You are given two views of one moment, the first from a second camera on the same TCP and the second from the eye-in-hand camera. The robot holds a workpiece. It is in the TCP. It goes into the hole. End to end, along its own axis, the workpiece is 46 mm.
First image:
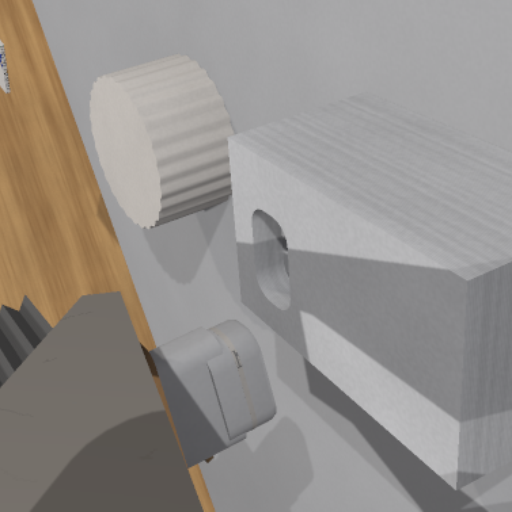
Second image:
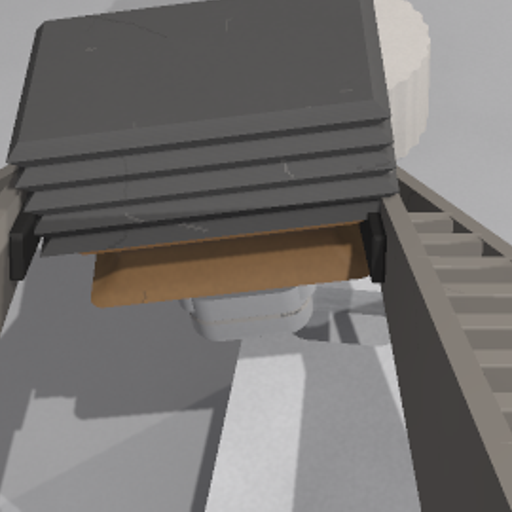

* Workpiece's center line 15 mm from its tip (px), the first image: (172, 408)
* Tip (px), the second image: (253, 312)
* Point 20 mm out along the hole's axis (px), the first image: (165, 301)
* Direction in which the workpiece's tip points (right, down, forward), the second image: [0.13, 0.80, 0.59]
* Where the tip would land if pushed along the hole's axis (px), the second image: (257, 355)
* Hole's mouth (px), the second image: (344, 315)
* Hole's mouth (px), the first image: (270, 260)
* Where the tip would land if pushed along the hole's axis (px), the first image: (305, 345)
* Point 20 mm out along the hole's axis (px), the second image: (342, 225)
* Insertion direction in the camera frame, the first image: [0.90, -0.30, 0.32]
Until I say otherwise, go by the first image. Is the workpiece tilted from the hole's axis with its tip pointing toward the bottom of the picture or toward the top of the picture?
Up
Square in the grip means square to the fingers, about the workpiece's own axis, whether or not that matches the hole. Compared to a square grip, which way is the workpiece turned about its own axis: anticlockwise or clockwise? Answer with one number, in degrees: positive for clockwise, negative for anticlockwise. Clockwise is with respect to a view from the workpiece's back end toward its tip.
-1
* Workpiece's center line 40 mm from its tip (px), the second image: (205, 97)
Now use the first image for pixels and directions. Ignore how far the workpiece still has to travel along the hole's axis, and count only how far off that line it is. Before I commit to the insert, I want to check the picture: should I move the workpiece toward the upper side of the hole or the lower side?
Move it toward the upper side in the picture.
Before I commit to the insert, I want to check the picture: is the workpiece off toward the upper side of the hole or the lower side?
It's off toward the lower side in the picture.
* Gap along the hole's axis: 0.99 cm
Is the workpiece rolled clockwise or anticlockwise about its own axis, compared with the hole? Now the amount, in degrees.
Anticlockwise, 10 deg
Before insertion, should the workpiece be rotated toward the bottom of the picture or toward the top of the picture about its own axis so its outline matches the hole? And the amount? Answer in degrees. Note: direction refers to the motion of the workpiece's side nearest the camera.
Down, 10 deg
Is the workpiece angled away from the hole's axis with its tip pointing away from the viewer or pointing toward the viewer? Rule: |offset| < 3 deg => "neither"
Toward
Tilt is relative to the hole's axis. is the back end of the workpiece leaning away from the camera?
yes
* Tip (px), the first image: (253, 367)
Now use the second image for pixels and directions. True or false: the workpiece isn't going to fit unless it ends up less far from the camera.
False
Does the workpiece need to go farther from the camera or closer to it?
Farther from the camera, by 6.3 mm.
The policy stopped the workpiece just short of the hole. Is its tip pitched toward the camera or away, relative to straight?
Its tip is pitched toward the camera.
